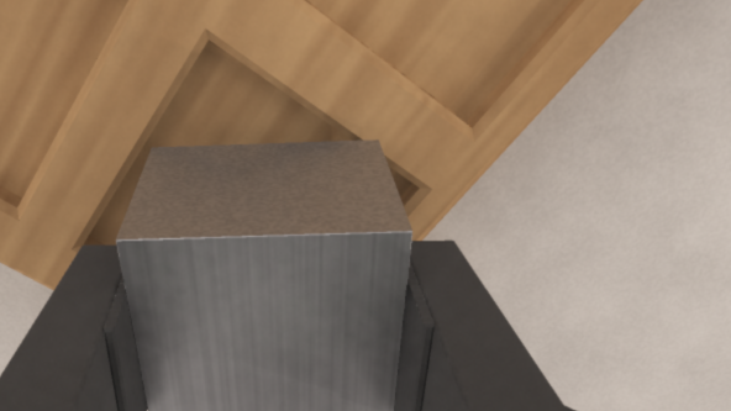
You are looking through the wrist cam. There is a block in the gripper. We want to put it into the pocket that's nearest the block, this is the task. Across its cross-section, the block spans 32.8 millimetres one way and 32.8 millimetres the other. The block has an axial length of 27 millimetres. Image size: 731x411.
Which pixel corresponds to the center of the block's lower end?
(268, 241)
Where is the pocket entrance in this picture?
(247, 220)
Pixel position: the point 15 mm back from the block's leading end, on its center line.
(268, 295)
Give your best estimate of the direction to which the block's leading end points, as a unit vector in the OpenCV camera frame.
[0.01, -0.56, 0.83]
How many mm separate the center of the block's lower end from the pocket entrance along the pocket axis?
1 mm
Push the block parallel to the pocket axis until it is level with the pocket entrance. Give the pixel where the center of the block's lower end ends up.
(268, 237)
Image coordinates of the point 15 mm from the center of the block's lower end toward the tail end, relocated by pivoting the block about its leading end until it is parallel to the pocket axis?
(269, 291)
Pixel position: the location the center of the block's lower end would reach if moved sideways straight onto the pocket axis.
(246, 224)
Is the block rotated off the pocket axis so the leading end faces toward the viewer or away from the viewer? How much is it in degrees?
2° toward
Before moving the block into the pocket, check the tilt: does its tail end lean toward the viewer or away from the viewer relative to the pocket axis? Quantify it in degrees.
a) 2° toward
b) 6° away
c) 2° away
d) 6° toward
c
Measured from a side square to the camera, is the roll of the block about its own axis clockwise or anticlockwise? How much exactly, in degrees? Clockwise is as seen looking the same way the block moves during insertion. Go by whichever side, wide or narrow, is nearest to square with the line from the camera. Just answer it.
2° anticlockwise
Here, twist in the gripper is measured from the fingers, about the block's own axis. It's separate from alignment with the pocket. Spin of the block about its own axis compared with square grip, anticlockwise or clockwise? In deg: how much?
1° anticlockwise
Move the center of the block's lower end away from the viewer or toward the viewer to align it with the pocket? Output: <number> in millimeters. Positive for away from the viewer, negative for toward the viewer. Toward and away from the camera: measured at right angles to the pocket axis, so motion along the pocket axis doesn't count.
-3
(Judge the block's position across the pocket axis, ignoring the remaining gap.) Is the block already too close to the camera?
No
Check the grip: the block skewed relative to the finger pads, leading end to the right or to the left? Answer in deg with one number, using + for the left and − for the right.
-1
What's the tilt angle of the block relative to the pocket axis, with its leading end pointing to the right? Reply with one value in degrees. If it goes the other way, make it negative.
0
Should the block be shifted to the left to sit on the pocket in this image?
Yes
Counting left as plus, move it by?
3 mm
